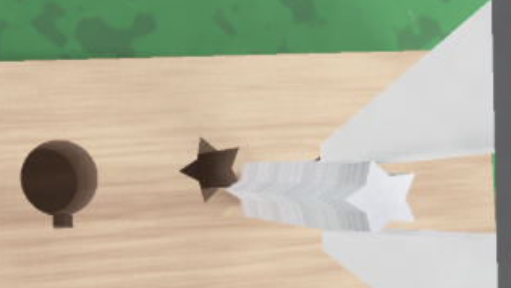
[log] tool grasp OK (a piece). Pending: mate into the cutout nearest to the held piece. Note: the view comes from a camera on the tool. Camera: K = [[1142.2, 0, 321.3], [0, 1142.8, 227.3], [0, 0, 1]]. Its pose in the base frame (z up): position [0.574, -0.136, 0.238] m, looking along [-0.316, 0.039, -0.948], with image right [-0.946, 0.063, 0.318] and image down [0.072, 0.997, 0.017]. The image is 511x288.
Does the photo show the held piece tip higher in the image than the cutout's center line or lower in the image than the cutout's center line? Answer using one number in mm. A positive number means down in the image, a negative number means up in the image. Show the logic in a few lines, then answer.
Tip at (252, 189), cutout at (213, 169)
Gap along the axis ≈ 2.3 mm
Pushed straight in, it lands at (248, 189)
Its miss has a component of 19.9 px down in the image
Scale that way ≈ 5.57 px/mm
Offset = 19.9 / 5.57 = 3.6 mm
Final answer: +3.6
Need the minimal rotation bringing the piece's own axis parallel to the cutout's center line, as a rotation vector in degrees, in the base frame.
[2, -2, 0]
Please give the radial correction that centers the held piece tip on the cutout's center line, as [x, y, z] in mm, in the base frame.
[6.4, -4.0, 0.0]
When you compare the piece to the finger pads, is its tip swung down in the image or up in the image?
up
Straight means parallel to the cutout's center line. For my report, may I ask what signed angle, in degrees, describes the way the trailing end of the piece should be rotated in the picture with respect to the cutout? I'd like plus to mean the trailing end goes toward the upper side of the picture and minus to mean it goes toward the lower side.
+2°
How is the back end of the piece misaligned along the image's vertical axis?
Tilted down
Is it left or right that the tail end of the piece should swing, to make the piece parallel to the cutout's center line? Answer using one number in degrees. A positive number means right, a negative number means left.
+2
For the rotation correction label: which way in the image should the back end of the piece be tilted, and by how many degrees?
Right, 2°
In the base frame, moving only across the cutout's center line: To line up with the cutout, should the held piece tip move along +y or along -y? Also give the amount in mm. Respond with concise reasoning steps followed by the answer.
Move right ≈ -6.6 mm, along [-1.00, 0.07, 0.00]
Move down in the image ≈ -3.6 mm, along [0.07, 1.00, 0.00]
y: -6.6 × 0.07 + -3.6 × 1.0 = -4.1 mm
Final answer: 4.1 mm -y
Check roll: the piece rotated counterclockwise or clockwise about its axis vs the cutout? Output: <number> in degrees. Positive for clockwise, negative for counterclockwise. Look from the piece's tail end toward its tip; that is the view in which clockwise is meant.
+2
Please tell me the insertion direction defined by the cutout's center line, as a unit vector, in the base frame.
[0.00, 0.00, -1.00]
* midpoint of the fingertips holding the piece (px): (356, 196)
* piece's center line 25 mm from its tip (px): (288, 191)
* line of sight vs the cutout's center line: 13°
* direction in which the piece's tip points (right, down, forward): [-0.29, -0.05, 0.96]
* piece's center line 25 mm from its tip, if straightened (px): (293, 186)
